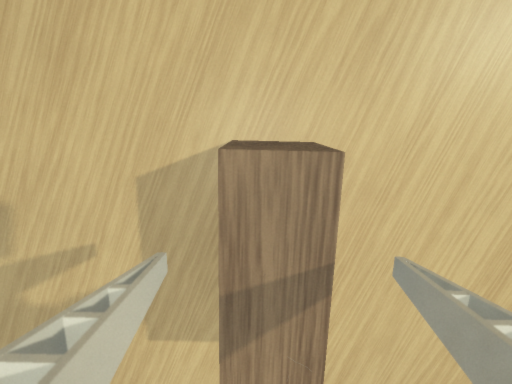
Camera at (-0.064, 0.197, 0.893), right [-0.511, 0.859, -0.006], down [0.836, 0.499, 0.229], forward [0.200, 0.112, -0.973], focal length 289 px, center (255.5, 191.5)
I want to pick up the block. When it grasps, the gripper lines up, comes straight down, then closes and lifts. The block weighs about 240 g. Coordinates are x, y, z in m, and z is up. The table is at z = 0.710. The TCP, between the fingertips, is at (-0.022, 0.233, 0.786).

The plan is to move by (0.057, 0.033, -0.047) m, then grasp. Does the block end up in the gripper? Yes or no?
Yes

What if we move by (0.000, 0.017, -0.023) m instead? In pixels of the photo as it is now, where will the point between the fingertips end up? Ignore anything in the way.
(305, 257)

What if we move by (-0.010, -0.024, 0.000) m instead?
(242, 213)

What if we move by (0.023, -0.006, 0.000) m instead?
(238, 302)

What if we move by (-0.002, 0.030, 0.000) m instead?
(343, 294)
